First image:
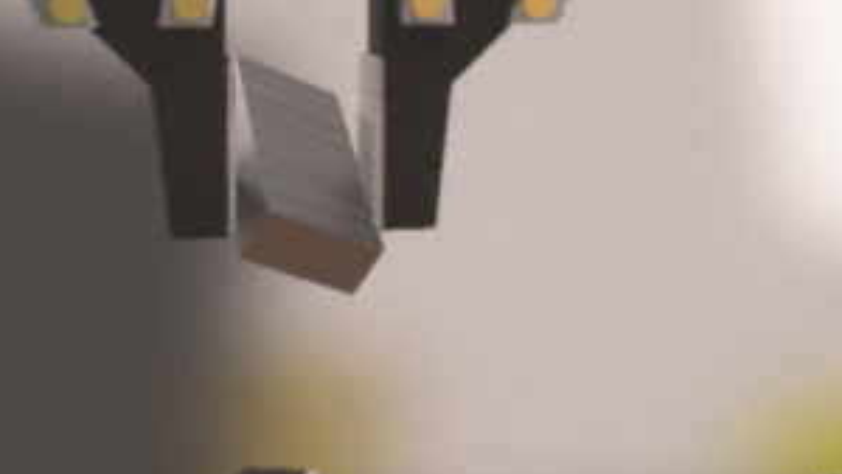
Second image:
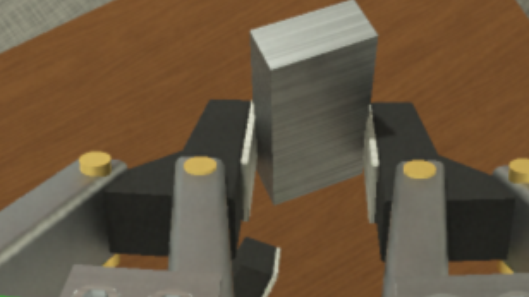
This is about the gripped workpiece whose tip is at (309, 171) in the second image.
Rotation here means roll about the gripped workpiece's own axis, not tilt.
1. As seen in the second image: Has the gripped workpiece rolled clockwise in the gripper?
No

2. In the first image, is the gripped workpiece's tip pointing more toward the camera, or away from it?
Toward

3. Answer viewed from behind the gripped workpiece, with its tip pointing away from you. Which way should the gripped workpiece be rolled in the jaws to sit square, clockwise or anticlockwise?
Clockwise

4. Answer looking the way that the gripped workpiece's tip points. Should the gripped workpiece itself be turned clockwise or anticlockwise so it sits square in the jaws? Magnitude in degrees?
24.8° clockwise
